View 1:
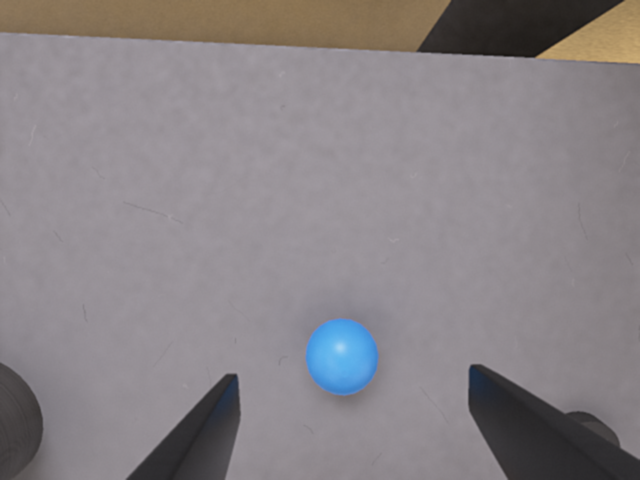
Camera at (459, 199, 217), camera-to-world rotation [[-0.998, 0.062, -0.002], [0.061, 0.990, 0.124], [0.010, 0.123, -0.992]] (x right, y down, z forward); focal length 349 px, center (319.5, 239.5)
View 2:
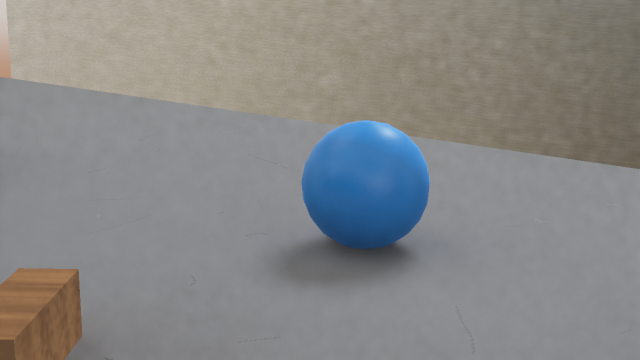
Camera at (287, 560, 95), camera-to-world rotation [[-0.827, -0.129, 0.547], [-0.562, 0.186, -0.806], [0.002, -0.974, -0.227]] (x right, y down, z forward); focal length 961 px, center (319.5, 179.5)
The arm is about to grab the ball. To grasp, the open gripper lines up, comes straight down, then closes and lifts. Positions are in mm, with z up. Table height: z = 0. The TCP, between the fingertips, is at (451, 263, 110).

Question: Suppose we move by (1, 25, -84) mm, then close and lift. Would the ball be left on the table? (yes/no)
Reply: no
